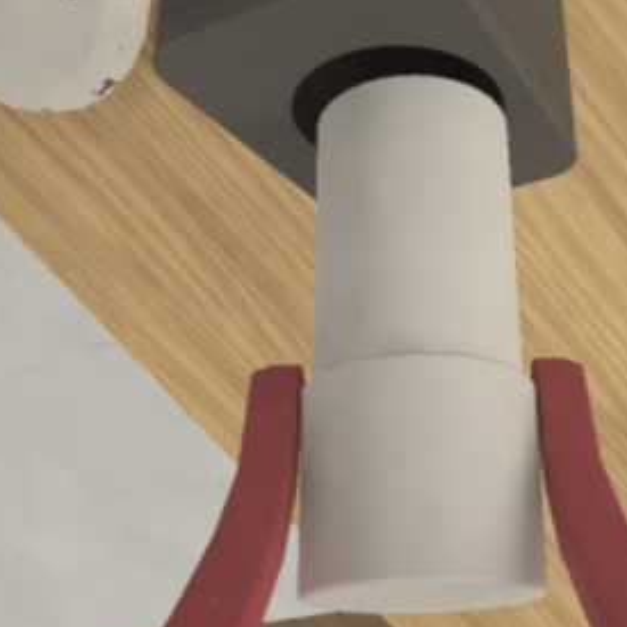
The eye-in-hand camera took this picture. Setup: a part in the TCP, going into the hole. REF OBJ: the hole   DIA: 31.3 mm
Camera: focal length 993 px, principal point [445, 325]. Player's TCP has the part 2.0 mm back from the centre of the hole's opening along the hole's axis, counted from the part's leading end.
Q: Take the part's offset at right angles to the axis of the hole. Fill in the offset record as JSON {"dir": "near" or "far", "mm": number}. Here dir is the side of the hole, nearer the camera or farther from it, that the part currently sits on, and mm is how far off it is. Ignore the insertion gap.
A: {"dir": "far", "mm": 2.1}
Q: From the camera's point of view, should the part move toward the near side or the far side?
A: Toward the near side.
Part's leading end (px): [412, 133]
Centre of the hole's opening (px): [398, 113]
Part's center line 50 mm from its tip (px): [420, 463]
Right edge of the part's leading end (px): [505, 131]
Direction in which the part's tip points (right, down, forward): [-0.03, -0.92, 0.38]
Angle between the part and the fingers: 25°
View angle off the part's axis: 57°
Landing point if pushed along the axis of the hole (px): [412, 121]
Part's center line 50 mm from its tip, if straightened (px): [420, 463]
